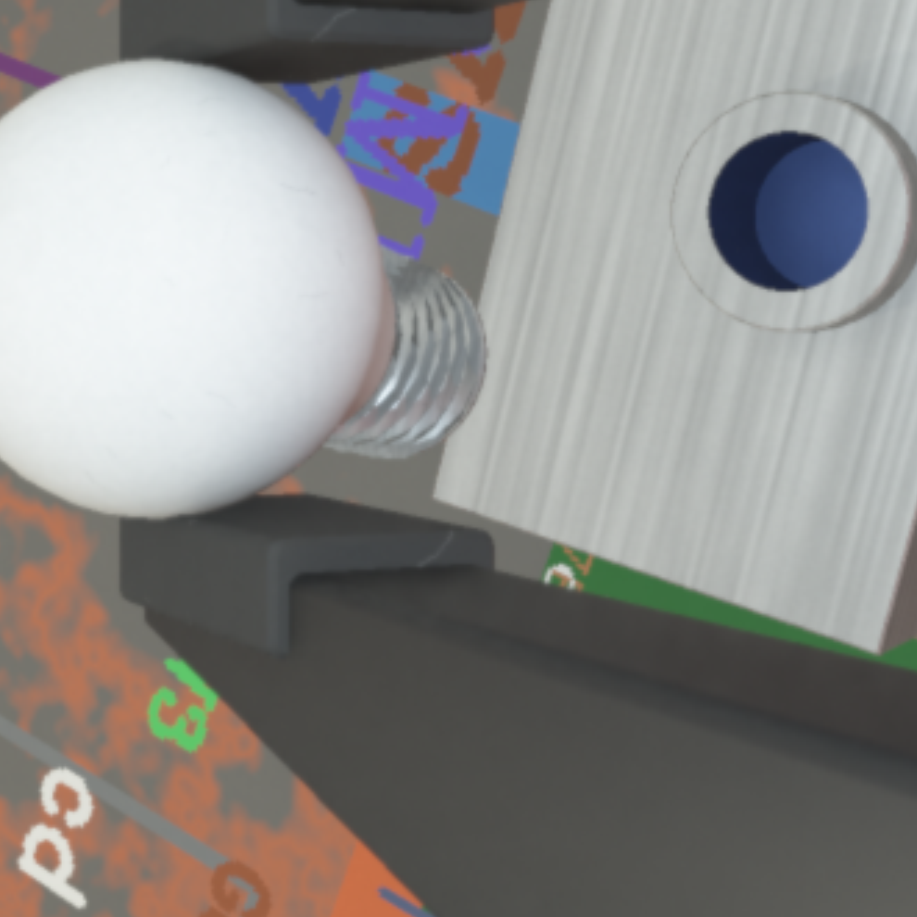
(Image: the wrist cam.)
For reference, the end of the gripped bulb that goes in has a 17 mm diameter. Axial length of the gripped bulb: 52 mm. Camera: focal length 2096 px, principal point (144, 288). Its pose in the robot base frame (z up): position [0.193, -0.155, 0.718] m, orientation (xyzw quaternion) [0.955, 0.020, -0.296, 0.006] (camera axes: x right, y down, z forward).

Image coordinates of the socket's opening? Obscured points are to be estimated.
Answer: (786, 211)

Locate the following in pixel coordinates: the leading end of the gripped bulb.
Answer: (400, 360)

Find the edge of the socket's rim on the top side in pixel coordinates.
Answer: (787, 130)

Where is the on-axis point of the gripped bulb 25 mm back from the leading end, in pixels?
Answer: (242, 314)

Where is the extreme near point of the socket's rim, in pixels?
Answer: (868, 211)

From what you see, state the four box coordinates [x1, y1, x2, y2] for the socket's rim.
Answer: [708, 131, 867, 291]

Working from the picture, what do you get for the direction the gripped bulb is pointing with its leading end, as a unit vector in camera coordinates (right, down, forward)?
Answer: [0.57, 0.16, 0.81]

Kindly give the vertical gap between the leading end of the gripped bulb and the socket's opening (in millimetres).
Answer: 80.2

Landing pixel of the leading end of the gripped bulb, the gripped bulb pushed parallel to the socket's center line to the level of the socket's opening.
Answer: (723, 340)

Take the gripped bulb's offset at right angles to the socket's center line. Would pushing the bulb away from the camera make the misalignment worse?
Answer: Yes

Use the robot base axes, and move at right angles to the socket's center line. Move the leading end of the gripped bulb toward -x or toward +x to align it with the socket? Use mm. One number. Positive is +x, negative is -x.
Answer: 6.7

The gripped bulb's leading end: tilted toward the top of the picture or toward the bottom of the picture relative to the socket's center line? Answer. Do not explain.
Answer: Down

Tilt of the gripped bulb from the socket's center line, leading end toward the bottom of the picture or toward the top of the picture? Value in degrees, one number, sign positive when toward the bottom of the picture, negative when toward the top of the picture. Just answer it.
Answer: 9

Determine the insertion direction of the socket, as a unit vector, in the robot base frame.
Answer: [0.00, 0.00, -1.00]

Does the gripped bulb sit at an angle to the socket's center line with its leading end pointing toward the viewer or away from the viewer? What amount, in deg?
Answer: 1° toward

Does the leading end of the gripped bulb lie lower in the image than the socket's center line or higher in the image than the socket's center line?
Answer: Lower
